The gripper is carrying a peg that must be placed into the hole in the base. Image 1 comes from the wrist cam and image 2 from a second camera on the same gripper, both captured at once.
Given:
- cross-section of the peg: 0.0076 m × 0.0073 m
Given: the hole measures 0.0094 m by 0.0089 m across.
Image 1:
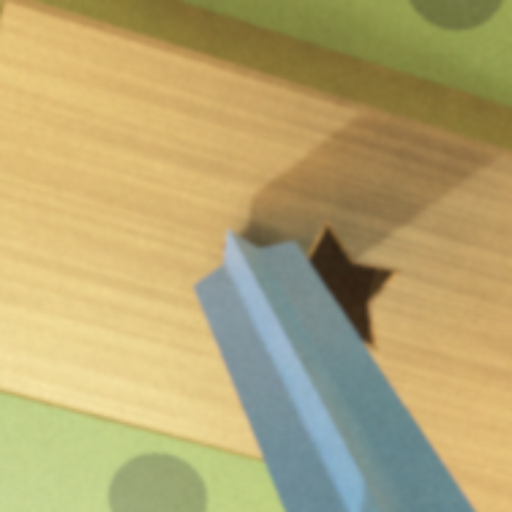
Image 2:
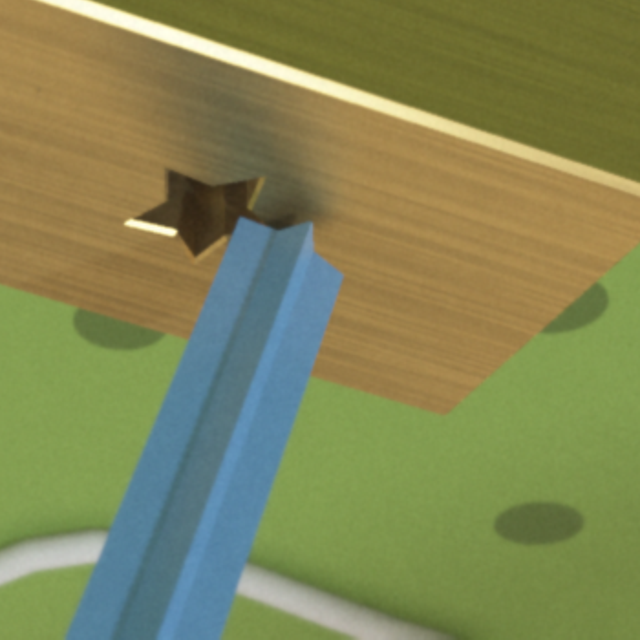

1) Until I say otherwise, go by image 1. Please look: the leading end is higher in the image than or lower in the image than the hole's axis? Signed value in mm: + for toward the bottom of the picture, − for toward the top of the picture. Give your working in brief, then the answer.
Leading end at (249, 275), hole at (330, 293)
Gap along the axis ≈ 1.1 mm
Pushed straight in, it lands at (252, 272)
Its miss has a component of 23.2 px toward the top of the picture
Scale that way ≈ 13.6 px/mm
Offset = 23.2 / 13.6 = 1.7 mm
Answer: -1.7
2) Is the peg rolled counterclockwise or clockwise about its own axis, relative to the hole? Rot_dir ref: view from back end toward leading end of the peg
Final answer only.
Counterclockwise
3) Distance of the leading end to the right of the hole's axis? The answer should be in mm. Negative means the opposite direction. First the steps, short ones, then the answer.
Leading end at (249, 275), hole at (330, 293)
Gap along the axis ≈ 1.1 mm
Pushed straight in, it lands at (252, 272)
Its miss has a component of 76.9 px left
Scale that way ≈ 14.16 px/mm
Offset = 76.9 / 14.16 = 5.4 mm
Answer: -5.4
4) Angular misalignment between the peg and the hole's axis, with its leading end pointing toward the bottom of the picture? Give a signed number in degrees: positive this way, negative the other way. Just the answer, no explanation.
-7
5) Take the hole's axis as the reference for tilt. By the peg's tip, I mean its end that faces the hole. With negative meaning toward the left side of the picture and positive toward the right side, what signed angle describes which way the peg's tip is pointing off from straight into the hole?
-17°
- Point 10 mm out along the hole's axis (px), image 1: (317, 331)
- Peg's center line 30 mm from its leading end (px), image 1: (352, 467)
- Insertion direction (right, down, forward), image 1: [-0.09, -0.27, 0.96]
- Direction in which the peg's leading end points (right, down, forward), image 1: [-0.38, -0.36, 0.85]
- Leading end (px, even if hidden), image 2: (285, 251)
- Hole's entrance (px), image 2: (205, 215)
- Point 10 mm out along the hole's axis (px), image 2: (206, 341)
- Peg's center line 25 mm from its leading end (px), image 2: (174, 542)
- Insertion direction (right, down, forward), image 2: [0.10, -0.75, 0.65]
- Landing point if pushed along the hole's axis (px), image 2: (284, 238)
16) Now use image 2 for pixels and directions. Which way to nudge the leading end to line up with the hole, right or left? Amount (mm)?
Left, 5.1 mm
